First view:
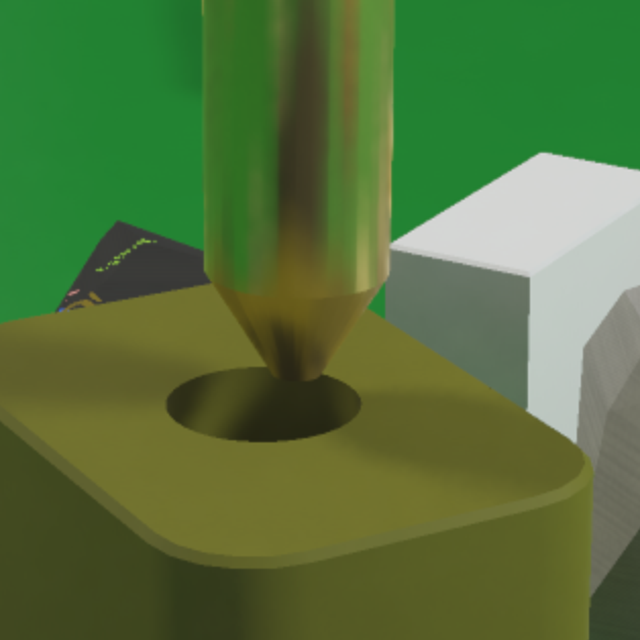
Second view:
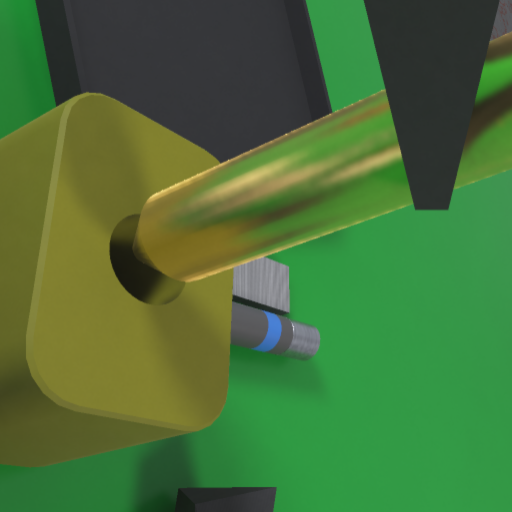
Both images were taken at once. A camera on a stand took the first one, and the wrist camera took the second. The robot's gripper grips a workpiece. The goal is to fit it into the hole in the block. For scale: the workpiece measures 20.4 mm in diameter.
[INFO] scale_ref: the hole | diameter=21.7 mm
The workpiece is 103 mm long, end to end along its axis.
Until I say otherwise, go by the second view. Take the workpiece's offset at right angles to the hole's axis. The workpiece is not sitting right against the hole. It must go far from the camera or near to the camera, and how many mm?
Far from the camera, by 3.5 mm.
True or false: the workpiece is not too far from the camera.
True
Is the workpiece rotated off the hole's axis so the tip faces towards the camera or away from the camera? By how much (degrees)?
Away, 2°
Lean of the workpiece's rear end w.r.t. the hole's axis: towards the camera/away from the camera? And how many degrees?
Towards, 2°
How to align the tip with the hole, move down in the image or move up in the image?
Down
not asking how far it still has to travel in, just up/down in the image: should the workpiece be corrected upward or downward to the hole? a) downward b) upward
a
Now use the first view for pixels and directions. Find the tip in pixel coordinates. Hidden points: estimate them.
(296, 372)
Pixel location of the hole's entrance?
(263, 403)
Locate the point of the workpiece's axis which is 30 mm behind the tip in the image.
(298, 112)
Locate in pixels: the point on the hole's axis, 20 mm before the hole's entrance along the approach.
(261, 234)
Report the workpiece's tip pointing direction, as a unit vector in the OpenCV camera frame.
[-0.06, 0.91, 0.40]
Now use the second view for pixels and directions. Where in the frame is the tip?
(143, 250)
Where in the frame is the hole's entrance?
(150, 259)
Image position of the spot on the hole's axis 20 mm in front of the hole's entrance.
(212, 234)
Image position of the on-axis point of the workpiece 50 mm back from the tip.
(312, 182)
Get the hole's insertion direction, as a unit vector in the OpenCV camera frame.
[-0.85, 0.27, 0.46]
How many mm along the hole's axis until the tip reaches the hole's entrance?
2.8 mm
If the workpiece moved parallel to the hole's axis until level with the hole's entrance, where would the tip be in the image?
(134, 253)
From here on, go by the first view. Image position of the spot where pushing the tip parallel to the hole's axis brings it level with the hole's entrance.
(296, 395)
